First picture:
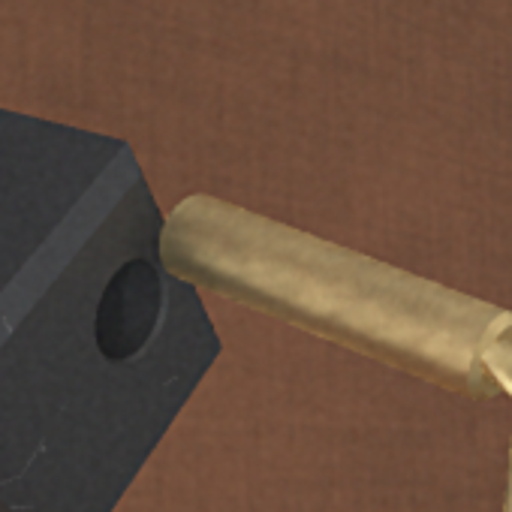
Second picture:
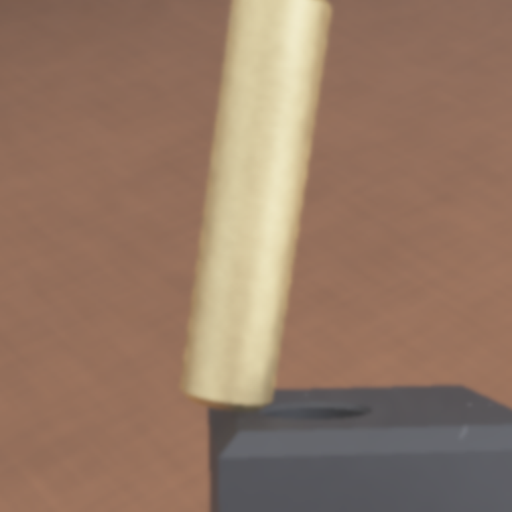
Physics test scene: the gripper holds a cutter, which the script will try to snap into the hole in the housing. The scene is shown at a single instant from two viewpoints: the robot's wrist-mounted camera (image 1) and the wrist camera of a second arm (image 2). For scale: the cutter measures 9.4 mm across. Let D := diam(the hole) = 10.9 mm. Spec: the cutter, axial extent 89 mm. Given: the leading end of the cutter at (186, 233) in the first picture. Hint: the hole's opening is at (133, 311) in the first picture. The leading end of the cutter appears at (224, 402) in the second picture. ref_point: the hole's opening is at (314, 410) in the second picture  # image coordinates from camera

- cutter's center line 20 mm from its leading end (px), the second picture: (253, 204)
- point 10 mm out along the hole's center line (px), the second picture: (313, 314)
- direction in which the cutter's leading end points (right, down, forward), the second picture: [-0.14, 0.97, 0.18]
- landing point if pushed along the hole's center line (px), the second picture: (225, 416)
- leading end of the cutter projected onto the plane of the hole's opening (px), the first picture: (174, 230)
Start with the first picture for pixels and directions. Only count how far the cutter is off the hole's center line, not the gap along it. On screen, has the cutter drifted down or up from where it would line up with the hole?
Up
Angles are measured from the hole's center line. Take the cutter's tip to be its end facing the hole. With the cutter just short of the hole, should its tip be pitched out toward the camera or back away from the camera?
Out toward the camera
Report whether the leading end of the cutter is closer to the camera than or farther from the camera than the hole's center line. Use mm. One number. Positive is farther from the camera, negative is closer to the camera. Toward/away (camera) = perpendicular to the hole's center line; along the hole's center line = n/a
+2.9
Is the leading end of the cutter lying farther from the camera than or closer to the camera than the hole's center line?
farther
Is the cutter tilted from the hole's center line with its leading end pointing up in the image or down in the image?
up
